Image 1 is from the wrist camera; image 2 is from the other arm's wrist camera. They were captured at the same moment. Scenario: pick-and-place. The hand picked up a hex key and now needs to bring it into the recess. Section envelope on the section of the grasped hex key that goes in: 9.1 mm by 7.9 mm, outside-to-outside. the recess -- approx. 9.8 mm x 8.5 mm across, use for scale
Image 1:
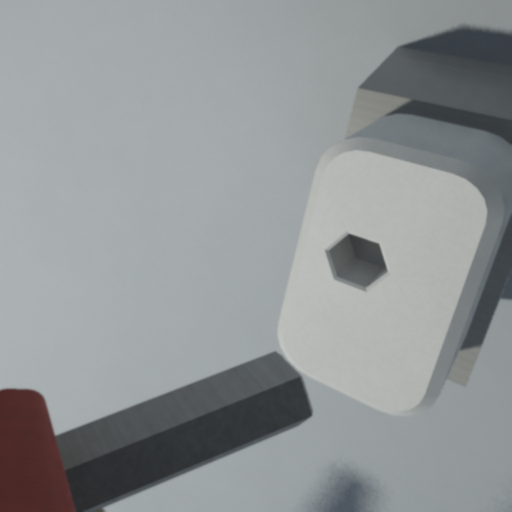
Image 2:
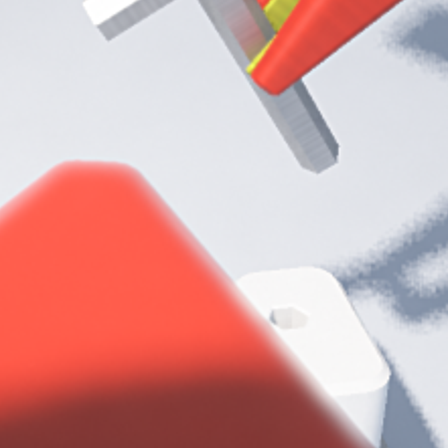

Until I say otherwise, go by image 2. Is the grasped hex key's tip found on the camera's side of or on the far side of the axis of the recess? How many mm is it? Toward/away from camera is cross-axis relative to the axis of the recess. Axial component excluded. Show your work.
Image 2: tip at [321, 158], recess at [288, 316]
Image 1: tip at [290, 386], recess at [356, 261]
Let g be the gap along the axis, d the offset away from image 2's camera, and s the offset to the right in image 2
s ≈ 4.3 mm
In image 2 it looks 34.2 mm out along the axis: 0.81 g + 0.59 d - 0.01 s = 34.2
In image 1 it looks 16.2 mm out along the axis: 0.44 g - 0.9 d - 0.05 s = 16.2
Solving: g = 41.0 mm, d = 1.8 mm
Answer: Far side, 1.8 mm
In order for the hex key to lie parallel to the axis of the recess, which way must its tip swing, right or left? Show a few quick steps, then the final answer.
Tip at [321, 158]
30 mm back along its center line: [268, 69]
If it were straight, that would be at [333, 25]
The difference has a component of 60.0 px left
At about 5.15 px/mm, that's 60.0 / 5.15 = 11.7 mm
Its back end leans asin(11.7 / 30) = 23° that way, so its tip points right
Answer: Left
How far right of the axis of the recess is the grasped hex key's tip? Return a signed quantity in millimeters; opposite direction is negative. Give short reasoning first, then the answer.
Tip at [321, 158], recess at [288, 316]
Gap along the axis ≈ 41.1 mm
Pushed straight in, it lands at [307, 313]
Its miss has a component of 18.7 px right
Scale that way ≈ 4.36 px/mm
Offset = 18.7 / 4.36 = 4.3 mm
Answer: 4.3
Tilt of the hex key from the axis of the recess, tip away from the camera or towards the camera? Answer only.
Away
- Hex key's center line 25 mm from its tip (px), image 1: [96, 464]
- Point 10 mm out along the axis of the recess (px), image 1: [337, 282]
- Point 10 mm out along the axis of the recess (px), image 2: [291, 281]
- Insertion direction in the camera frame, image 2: [0.00, 0.86, 0.52]
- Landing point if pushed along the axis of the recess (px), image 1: [386, 270]
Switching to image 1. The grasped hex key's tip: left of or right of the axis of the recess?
Right
